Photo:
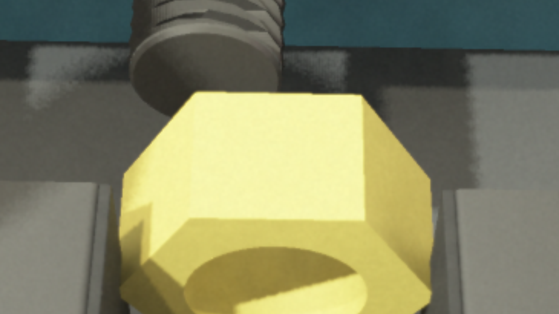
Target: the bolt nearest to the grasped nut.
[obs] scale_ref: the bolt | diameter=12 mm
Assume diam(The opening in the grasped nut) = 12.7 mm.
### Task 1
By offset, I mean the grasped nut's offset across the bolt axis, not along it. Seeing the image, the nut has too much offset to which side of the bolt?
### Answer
The right
